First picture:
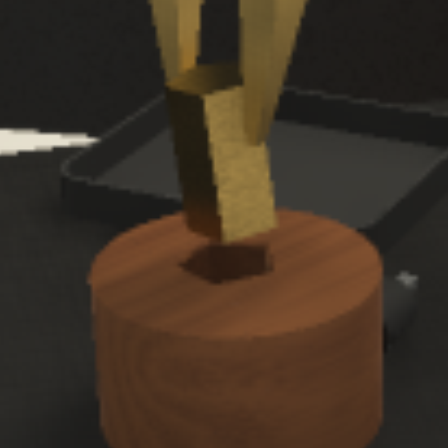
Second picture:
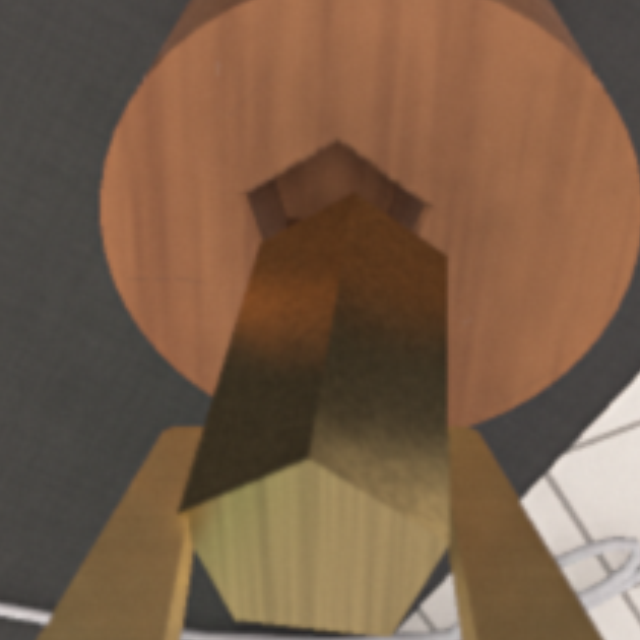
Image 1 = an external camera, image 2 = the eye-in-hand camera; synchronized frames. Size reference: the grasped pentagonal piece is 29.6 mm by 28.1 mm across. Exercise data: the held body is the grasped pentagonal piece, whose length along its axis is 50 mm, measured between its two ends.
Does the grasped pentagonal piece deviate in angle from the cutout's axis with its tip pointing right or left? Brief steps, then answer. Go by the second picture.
Tip at x=352, y=274
50 mm back along its center line: x=311, y=555
If it were straight, that would be at x=345, y=539
The difference has a component of 34.0 px left
At about 9.14 px/mm, that's 34.0 / 9.14 = 3.7 mm
Its back end leans asin(3.7 / 50) = 4° that way, so its tip points right
Answer: right

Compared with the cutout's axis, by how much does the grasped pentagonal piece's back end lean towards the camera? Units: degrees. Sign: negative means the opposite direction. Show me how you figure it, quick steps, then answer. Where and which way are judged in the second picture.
If it were straight, the grasped pentagonal piece would be seen about 35° from end-on
It's seen about 38° from end-on
Its back end leans 38 - 35 = 3° farther from the camera, so its tip points closer to the camera
Answer: -3

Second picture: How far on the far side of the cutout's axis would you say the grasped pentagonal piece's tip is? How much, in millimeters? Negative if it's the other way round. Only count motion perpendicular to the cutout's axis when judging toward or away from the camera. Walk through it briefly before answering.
The second picture: tip at x=352, y=274, cutout at x=333, y=227
The first picture: tip at x=234, y=222, cutout at x=227, y=260
Let g be the gap along the axis, d the offset away from the second picture's camera, and s the offset to the right in the second picture
s ≈ 3.5 mm
In the second picture it looks 7.2 mm out along the axis: 0.53 g + 0.85 d - 0.02 s = 7.2
In the first picture it looks 12.3 mm out along the axis: 0.89 g - 0.29 d - 0.34 s = 12.3
Solving: g = 14.9 mm, d = -0.7 mm
Answer: -0.7
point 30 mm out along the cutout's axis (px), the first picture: x=224, y=177
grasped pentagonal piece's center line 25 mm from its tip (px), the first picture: x=224, y=151
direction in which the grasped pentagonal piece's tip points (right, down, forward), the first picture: [0.14, 0.90, 0.41]
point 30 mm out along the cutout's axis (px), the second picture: x=326, y=337
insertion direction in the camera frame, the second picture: [0.05, -0.42, 0.91]
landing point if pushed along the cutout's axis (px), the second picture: x=353, y=224
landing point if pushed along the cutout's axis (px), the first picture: x=236, y=263
